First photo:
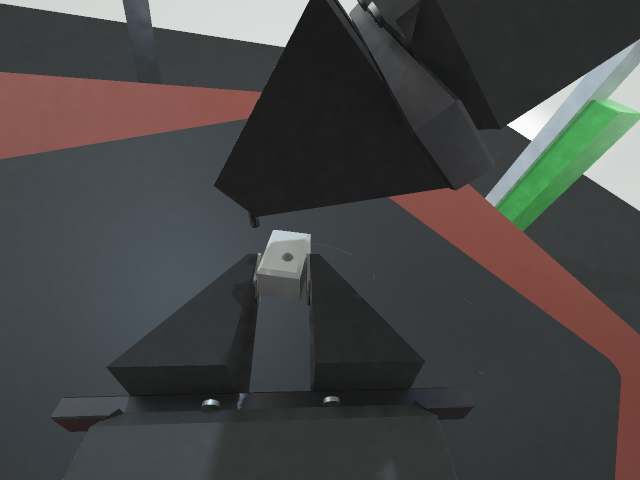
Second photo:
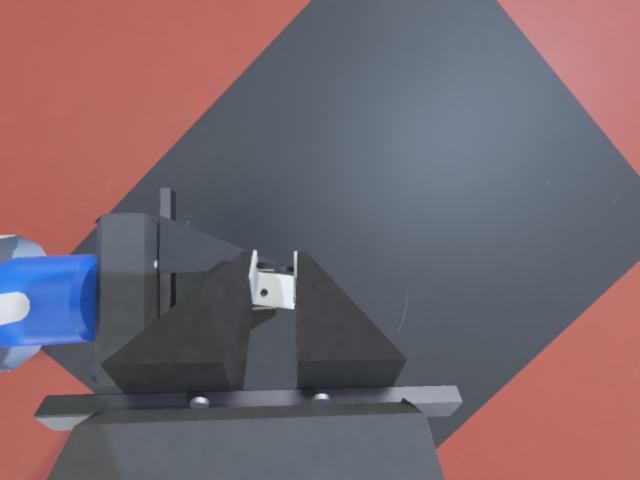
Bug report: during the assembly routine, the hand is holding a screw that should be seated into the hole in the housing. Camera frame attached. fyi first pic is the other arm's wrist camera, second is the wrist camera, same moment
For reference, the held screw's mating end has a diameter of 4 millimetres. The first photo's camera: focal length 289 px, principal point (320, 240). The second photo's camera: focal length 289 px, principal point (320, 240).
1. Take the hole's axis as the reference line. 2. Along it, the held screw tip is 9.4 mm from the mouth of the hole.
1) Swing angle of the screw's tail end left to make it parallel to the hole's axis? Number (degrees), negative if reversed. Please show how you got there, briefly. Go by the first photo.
Tip at (255, 225)
10 mm back along its center line: (252, 207)
If it were straight, that would be at (252, 206)
The difference has a component of 0.6 px left
At about 2.48 px/mm, that's 0.6 / 2.48 = 0.2 mm
Its tail end leans asin(0.2 / 10) = 1° that way, so its tip points right
Answer: -1
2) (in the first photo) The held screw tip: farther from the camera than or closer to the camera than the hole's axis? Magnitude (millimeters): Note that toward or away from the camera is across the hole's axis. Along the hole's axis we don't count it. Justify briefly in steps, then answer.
Tip at (255, 225), hole at (287, 257)
Gap along the axis ≈ 9.4 mm
Pushed straight in, it lands at (257, 240)
Its miss has a component of 19.0 px farther from the camera
Scale that way ≈ 1.55 px/mm
Offset = 19.0 / 1.55 = 12.3 mm
Answer: Farther, 12.3 mm
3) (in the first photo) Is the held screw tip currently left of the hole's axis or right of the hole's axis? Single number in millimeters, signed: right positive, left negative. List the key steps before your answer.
Tip at (255, 225), hole at (287, 257)
Gap along the axis ≈ 9.4 mm
Pushed straight in, it lands at (257, 240)
Its miss has a component of 28.3 px left
Scale that way ≈ 2.27 px/mm
Offset = 28.3 / 2.27 = 12.5 mm
Answer: -12.5
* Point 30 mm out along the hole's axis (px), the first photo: (284, 199)
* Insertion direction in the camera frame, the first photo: [-0.04, 0.74, 0.67]
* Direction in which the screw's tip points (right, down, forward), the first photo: [-0.03, 0.70, 0.72]
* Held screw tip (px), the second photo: (280, 267)
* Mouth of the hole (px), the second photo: (263, 292)
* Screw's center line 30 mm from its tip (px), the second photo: (274, 267)
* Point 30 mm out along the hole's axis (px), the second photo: (258, 298)
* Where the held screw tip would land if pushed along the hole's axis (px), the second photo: (281, 267)
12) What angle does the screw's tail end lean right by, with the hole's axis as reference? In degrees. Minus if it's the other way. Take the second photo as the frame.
-3
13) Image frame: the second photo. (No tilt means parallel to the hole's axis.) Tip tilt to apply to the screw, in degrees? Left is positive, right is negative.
+3°
